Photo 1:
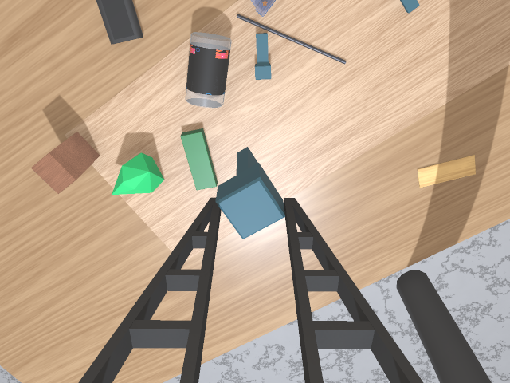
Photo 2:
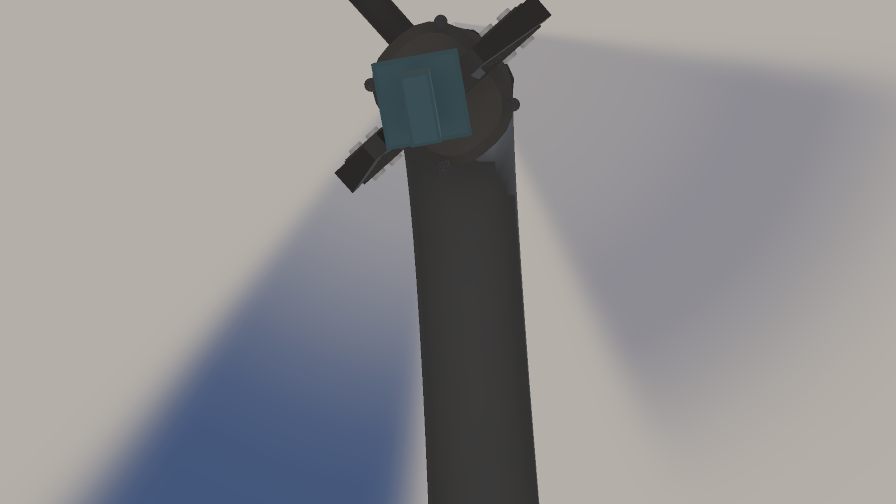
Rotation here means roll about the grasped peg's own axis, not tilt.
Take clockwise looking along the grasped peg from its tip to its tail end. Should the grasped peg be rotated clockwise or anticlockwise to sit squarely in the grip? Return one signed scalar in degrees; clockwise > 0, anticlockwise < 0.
-32
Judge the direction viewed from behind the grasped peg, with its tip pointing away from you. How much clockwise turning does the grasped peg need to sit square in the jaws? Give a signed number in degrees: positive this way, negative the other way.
32
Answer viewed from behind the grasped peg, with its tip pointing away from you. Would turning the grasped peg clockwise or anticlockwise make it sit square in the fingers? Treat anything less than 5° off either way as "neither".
Clockwise
